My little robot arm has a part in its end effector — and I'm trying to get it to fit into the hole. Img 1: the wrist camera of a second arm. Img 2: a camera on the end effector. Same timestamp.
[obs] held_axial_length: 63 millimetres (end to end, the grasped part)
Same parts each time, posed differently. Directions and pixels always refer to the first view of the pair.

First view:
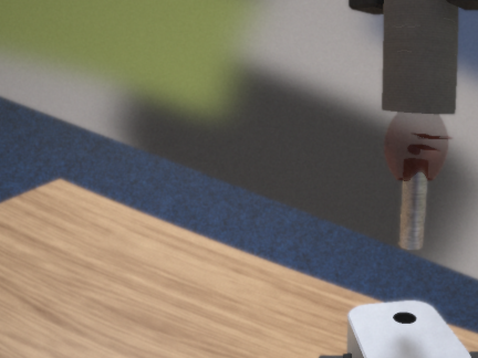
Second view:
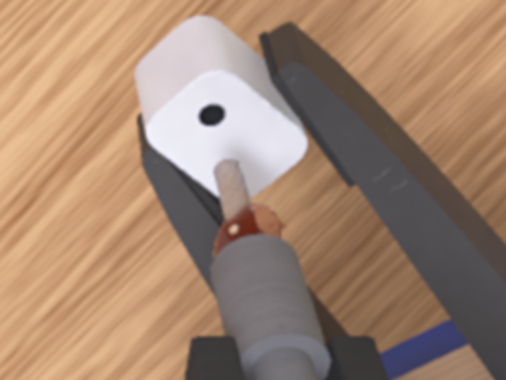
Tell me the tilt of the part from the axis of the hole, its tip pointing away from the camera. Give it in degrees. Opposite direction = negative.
0
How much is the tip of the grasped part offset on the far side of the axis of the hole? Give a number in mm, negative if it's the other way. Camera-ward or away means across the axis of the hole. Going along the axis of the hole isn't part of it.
0.0
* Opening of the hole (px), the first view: (404, 317)
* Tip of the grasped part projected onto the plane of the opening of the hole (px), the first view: (404, 317)
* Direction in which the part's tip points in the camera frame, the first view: [-0.01, 0.95, 0.32]

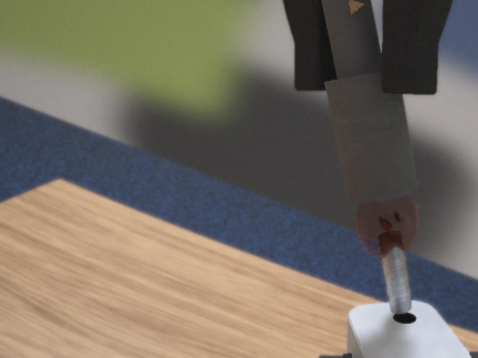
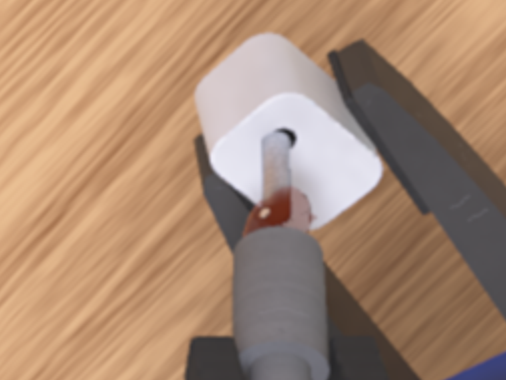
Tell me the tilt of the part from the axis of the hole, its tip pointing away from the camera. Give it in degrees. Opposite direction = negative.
3
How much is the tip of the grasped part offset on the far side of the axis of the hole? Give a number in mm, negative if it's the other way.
1.1
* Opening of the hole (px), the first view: (404, 317)
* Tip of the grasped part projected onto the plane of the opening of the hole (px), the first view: (400, 314)
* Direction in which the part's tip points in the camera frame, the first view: [0.19, 0.92, 0.33]
